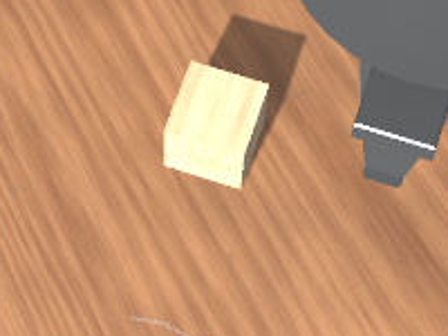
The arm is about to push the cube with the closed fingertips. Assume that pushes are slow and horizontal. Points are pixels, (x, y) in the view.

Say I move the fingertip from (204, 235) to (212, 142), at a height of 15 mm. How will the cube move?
It slides along with almost no turn.
